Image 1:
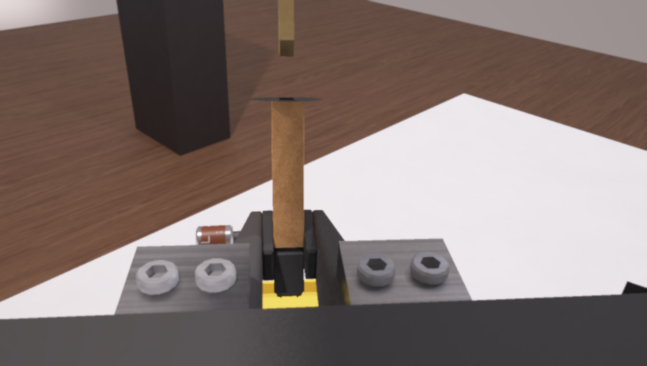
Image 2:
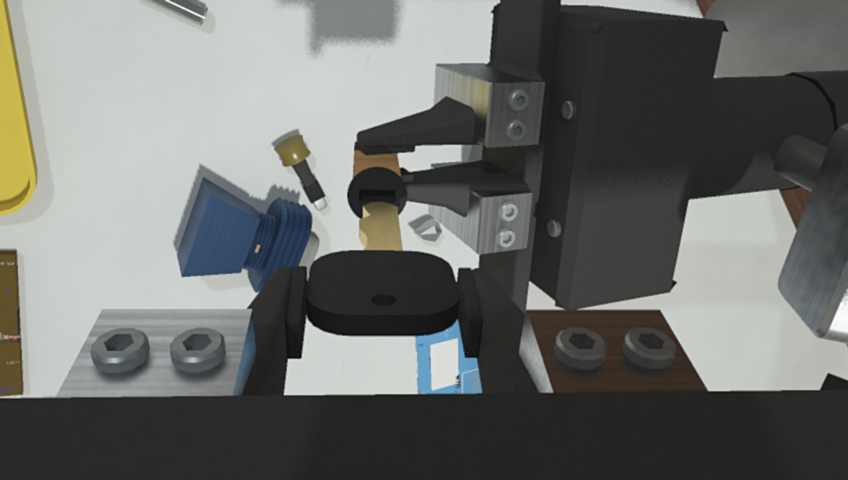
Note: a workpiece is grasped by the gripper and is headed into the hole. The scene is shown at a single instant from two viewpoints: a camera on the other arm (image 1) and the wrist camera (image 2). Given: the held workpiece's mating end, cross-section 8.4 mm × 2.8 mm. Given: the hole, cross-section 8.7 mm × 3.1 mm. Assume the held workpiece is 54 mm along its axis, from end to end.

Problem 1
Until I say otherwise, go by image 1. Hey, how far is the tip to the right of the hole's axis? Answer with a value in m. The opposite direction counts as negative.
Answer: 0.0000
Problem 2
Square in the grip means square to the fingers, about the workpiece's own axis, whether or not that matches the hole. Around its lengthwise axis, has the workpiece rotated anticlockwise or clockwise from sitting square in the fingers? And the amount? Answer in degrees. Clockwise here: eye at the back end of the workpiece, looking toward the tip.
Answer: 0°
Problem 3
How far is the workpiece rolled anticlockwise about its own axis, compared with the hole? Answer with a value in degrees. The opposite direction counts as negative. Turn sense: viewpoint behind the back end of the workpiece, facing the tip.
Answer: 0
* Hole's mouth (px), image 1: [286, 99]
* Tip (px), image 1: [286, 56]
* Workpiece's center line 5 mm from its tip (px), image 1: [285, 30]
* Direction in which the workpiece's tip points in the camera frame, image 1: [0.00, 0.98, 0.21]
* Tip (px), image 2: [377, 207]
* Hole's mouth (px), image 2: [377, 195]
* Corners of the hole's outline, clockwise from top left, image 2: [359, 189], [395, 189], [395, 202], [358, 201]
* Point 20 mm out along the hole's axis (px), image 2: [379, 225]
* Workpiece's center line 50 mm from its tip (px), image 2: [383, 313]
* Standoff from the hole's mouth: 0.0084 m
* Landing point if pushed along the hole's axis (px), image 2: [377, 195]
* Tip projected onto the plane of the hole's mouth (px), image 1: [286, 99]
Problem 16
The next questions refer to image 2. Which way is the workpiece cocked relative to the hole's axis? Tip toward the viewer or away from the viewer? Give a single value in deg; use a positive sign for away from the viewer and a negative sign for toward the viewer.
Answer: 0
